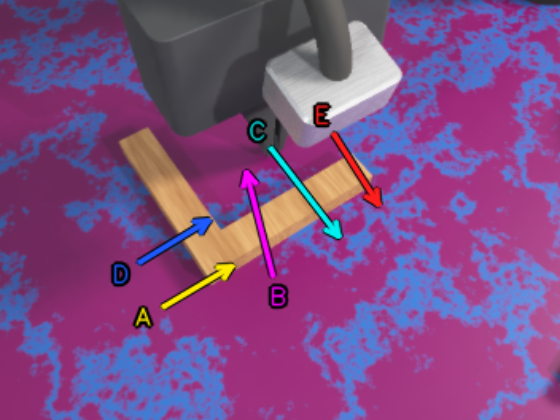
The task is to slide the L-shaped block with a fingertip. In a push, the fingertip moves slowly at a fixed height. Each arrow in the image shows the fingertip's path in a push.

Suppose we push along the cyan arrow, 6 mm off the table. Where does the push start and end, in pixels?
From [270, 148] to [338, 236]

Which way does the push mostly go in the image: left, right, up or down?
down

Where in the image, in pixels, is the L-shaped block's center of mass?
[233, 203]

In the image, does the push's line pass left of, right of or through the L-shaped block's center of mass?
Right of it

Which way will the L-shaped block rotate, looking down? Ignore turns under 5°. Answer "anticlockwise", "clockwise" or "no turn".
clockwise
